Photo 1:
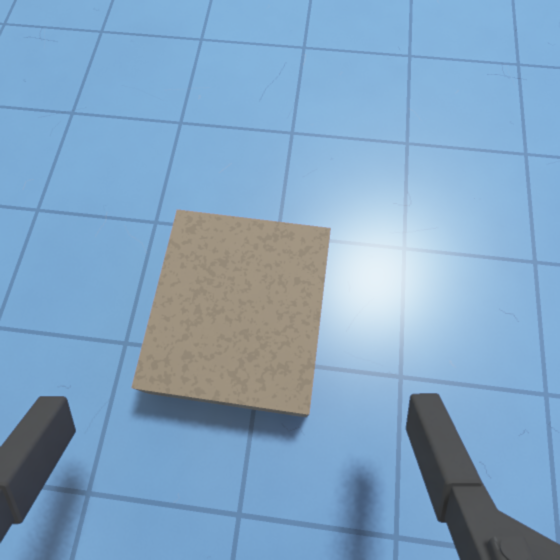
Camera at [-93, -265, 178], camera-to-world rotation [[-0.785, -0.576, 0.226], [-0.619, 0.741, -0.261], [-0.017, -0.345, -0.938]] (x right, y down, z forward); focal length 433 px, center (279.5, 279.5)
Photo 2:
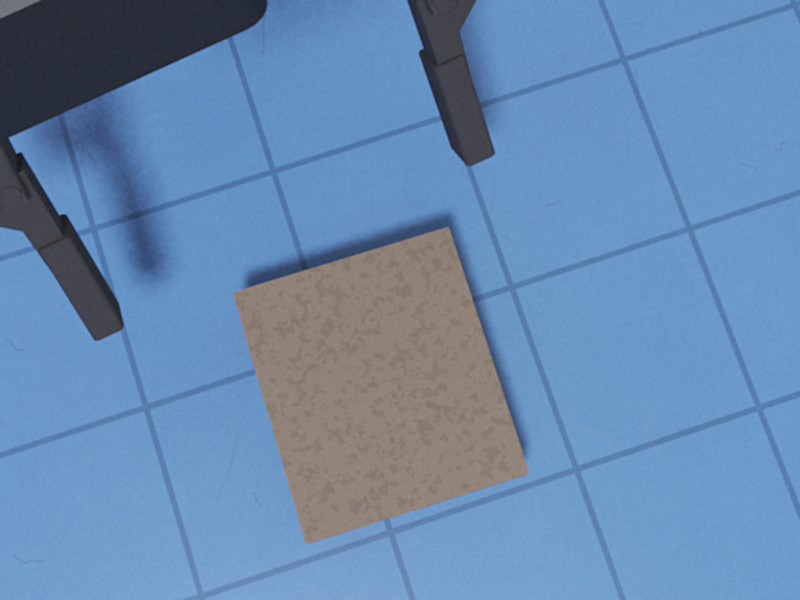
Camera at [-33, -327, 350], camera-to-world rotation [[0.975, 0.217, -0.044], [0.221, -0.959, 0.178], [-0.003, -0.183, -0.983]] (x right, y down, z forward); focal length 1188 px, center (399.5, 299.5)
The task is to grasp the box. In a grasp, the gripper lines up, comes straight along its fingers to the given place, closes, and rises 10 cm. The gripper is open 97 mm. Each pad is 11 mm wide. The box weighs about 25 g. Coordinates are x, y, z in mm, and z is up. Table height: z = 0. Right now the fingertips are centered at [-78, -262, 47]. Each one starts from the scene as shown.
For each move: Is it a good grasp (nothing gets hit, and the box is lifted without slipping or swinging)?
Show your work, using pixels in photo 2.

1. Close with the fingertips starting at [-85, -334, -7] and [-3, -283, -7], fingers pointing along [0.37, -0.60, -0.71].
Open fingertips: [227, 502] and [535, 398]
Their height above the table: -7 mm
Way in: a finger hits the table at [541, 334].
Answer: No.

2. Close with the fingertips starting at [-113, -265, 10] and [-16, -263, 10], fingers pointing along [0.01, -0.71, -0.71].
Open fingertips: [185, 248] and [510, 314]
Their height above the table: 10 mm
Way in: clear.
The fingers overlap it by 21 mm from their tips.
They meet a corner or a slope.
That's too steep for friction to hold.
Answer: No.

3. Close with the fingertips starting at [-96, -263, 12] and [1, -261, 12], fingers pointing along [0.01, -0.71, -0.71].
Open fingertips: [242, 252] and [570, 319]
Their height above the table: 12 mm
Way in: clear.
The fingers overlap it by 18 mm from their tips.
They meet a corner or a slope.
That's too steep for friction to hold.
Answer: No.

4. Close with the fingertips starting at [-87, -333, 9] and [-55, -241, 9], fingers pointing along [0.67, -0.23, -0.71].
Open fingertips: [215, 499] and [395, 215]
Their height above the table: 9 mm
Way in: clear.
The fingers overlap it by 22 mm from their tips.
They meet a corner or a slope.
That's too steep for friction to hold.
Answer: No.

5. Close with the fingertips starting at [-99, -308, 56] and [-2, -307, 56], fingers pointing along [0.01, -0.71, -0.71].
Open fingertips: [164, 386] and [548, 467]
Their height above the table: 56 mm
Way in: clear.
Between the pads: nothing. They close 43 mm to the side of it.
Answer: No.

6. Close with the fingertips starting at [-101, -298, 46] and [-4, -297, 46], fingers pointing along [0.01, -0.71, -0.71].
Open fingertips: [172, 351] and [542, 428]
Their height above the table: 46 mm
Way in: clear.
Between the pads: nothing. They close 30 mm short of it.
Answer: No.
